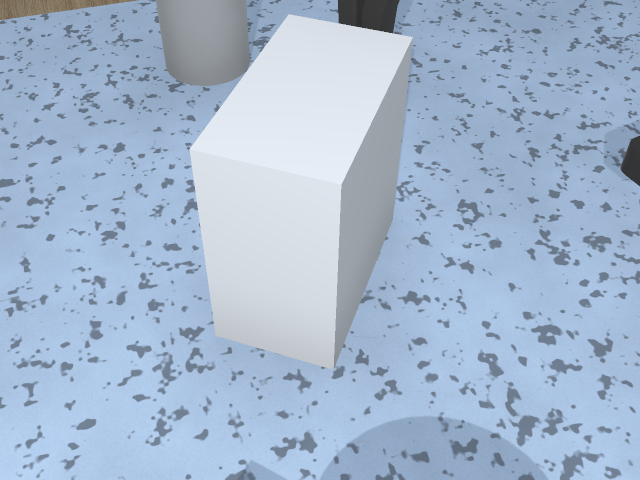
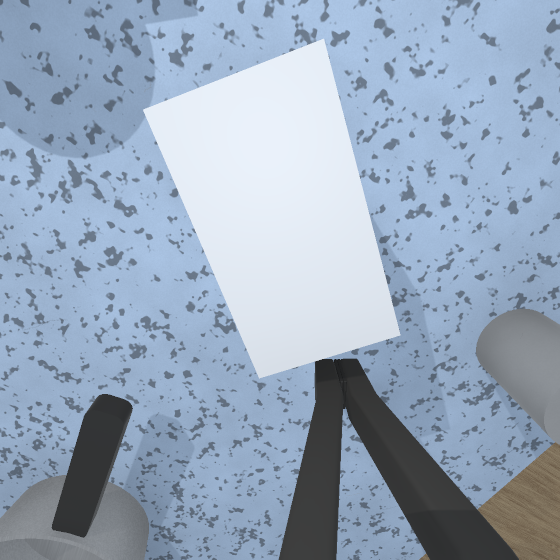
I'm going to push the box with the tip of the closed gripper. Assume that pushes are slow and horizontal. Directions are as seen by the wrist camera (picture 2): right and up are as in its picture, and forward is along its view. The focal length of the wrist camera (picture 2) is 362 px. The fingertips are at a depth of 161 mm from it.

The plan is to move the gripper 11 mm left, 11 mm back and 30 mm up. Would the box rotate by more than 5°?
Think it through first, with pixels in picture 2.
The push goes from (336, 372) to (313, 305).
In picture 2, it goes mostly up.
The center of mass is at (282, 209). Projected to the push's height, it's at (283, 219).
The push's line passes through the center of mass.
Pushing up, through the center of mass, slides it with almost no turn.
Answer: No
